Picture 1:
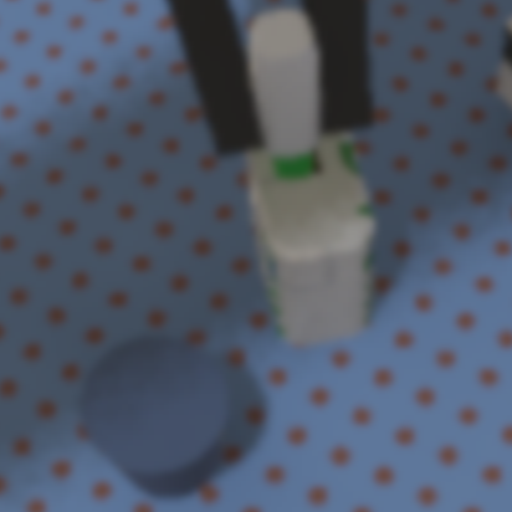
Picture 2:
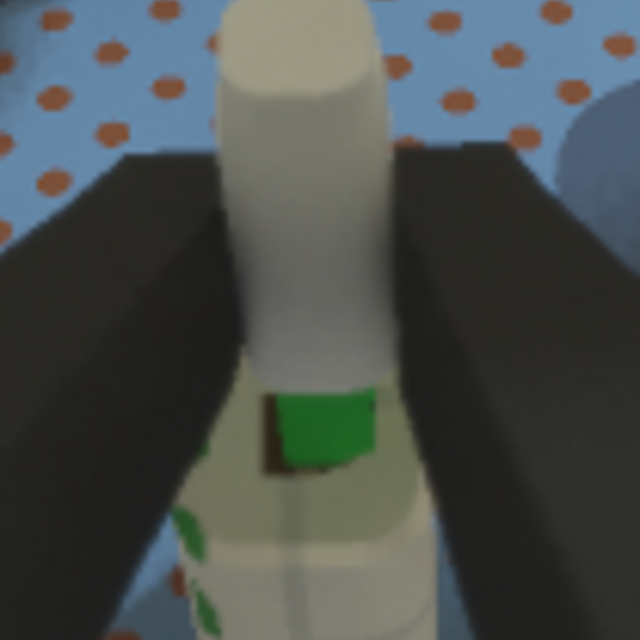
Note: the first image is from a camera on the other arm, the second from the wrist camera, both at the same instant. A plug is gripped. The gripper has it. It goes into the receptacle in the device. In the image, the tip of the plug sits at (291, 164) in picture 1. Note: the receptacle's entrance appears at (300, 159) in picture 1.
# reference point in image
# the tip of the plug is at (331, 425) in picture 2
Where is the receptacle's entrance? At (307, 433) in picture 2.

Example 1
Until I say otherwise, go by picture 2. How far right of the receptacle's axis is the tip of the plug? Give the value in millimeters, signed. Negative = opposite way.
2.0

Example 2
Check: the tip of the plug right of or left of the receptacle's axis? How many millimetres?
right, 2.0 mm

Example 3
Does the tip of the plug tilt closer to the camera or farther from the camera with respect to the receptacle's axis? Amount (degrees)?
0 degrees

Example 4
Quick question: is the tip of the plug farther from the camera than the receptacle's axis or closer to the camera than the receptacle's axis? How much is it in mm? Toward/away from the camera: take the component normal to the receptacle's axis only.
farther, 0.5 mm

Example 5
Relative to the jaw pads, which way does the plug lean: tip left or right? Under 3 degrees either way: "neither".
neither
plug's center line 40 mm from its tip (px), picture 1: (282, 45)
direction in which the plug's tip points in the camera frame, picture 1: [-0.03, 0.61, 0.79]
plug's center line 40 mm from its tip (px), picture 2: (299, 77)
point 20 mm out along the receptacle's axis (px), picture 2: (290, 279)
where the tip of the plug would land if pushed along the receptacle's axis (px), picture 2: (331, 426)
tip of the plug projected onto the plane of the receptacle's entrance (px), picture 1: (291, 164)
